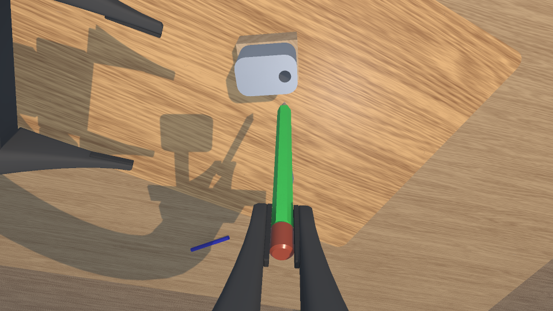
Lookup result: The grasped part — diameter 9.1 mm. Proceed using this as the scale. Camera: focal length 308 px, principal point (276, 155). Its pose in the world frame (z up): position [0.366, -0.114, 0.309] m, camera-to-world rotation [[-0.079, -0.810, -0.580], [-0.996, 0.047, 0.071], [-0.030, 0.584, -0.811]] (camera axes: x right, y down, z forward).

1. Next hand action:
It's lined up and straight, so guide it straight in.
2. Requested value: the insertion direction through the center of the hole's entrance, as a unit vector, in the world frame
[0.00, 0.00, -1.00]
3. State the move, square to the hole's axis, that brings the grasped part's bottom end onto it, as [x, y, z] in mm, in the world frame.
[-0.3, 0.0, 0.0]
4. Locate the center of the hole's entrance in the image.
(284, 76)
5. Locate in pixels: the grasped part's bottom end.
(284, 102)
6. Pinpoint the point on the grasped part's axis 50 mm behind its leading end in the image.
(283, 141)
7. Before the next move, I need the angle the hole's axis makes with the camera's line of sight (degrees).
21 degrees
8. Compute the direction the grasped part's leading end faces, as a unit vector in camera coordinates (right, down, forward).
[0.03, -0.58, 0.81]
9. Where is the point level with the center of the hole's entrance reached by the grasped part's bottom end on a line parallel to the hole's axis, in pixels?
(284, 76)
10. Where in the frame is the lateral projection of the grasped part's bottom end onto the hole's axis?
(284, 103)
